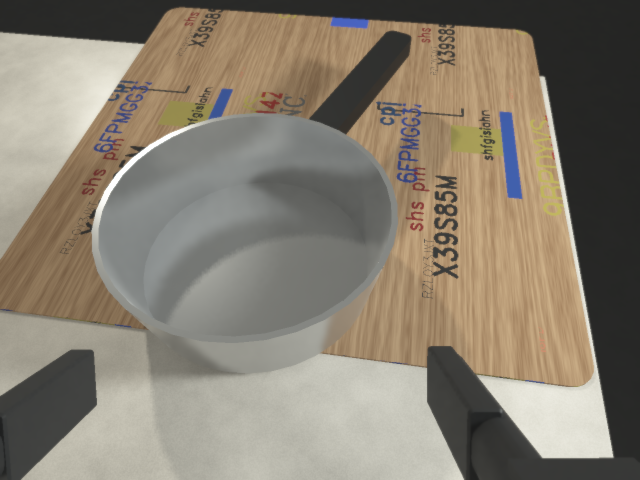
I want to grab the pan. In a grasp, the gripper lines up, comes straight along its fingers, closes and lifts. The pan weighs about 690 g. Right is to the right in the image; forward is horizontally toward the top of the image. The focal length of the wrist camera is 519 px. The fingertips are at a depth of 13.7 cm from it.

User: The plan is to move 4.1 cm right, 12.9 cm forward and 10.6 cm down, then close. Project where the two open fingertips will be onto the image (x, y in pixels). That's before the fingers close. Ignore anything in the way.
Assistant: (290, 243) and (441, 241)

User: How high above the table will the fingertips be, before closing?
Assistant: 3.6 cm

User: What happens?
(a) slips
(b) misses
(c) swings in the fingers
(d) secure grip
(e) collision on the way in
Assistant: c
